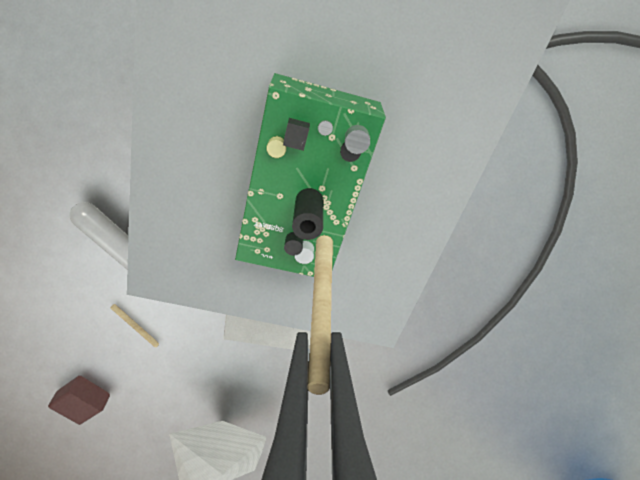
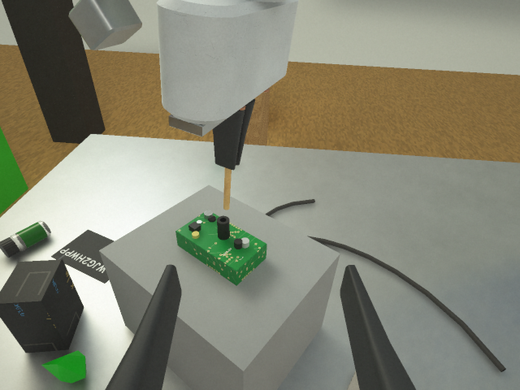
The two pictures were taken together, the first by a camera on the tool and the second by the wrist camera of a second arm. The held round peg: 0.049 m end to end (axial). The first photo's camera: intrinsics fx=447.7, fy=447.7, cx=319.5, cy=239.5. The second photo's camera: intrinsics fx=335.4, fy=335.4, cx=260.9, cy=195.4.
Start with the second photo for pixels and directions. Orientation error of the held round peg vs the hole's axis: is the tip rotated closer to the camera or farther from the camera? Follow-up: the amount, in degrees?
farther, 3°

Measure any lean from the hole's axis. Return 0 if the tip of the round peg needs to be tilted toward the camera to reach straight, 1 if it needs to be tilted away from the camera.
0

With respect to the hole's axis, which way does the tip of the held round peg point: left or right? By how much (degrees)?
left, 3°

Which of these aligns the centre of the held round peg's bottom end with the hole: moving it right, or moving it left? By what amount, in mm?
left, 3 mm

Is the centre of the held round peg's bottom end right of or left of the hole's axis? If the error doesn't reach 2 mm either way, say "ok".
right

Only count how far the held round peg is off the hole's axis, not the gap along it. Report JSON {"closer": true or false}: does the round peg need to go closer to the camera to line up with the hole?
{"closer": true}

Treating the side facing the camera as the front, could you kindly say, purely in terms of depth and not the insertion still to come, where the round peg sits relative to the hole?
Behind it

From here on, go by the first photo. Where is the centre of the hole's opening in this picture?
[307, 226]

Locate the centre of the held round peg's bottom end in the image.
[324, 241]

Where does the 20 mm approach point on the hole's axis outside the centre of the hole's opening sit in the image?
[305, 266]

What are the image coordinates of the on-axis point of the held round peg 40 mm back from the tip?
[319, 354]

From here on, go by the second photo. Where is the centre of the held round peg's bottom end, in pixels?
[226, 208]

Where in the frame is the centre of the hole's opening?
[223, 219]

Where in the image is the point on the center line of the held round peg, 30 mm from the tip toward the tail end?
[227, 176]

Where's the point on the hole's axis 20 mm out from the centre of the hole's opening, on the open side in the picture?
[222, 198]

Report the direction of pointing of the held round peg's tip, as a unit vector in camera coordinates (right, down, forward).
[-0.10, 0.77, 0.63]

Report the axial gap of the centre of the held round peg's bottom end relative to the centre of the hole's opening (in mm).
8 mm

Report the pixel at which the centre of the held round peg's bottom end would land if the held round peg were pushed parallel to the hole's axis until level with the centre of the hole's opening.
[226, 216]

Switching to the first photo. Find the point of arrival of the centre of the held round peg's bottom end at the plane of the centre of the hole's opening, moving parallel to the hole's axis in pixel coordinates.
[324, 227]
